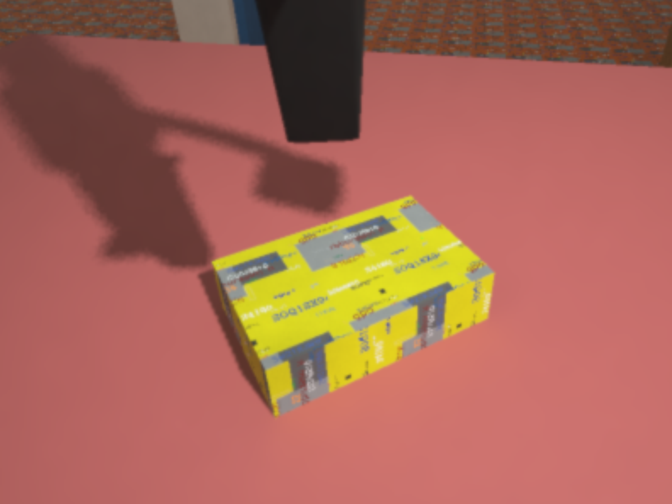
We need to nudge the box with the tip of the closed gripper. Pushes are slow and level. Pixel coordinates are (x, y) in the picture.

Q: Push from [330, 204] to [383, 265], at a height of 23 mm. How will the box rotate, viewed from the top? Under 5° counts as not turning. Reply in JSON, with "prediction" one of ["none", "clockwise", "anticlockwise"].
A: {"prediction": "clockwise"}
